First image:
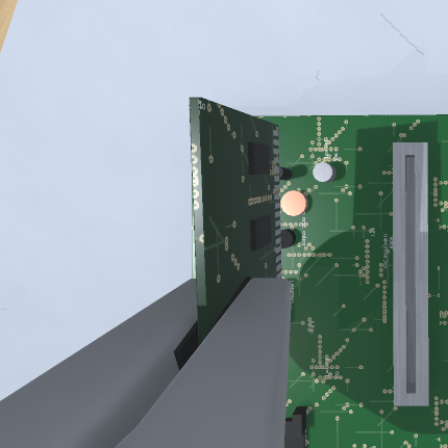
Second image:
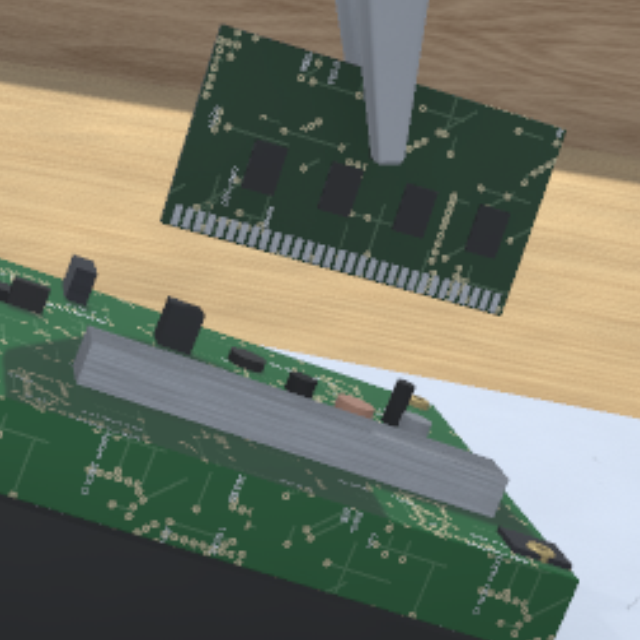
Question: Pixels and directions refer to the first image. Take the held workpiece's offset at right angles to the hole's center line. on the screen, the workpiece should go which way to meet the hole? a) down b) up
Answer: a
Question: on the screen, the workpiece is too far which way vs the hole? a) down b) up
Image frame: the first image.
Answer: b
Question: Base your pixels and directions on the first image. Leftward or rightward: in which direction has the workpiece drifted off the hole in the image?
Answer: Leftward
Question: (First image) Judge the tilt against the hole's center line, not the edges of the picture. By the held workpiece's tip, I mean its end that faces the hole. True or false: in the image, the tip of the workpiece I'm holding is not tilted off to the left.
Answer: False
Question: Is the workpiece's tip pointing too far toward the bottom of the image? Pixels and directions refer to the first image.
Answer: No
